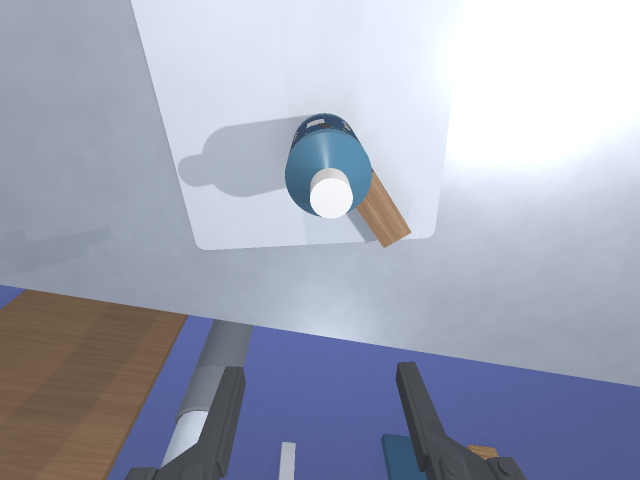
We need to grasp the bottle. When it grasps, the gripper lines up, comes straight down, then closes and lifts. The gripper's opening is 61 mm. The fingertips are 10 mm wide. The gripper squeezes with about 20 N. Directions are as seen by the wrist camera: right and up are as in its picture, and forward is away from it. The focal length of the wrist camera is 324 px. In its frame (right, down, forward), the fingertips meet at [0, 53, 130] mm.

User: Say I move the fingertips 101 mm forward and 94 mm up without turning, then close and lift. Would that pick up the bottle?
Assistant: Yes
